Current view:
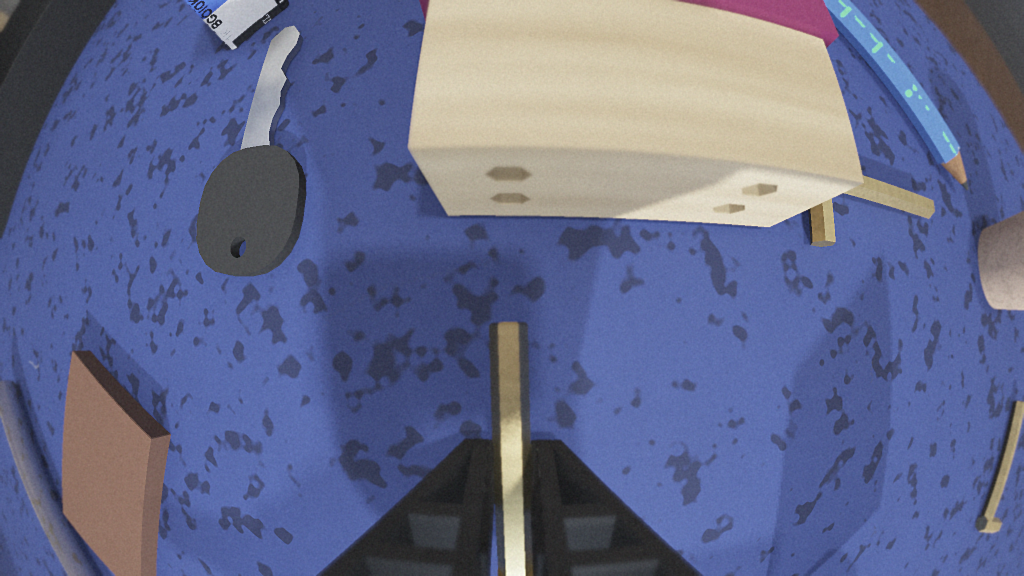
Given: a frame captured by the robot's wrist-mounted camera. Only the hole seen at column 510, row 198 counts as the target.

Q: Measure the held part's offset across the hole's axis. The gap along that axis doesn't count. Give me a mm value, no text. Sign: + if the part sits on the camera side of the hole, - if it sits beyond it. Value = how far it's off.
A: -4

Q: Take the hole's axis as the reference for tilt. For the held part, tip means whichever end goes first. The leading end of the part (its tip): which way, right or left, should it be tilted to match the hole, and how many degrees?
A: Right, 2°
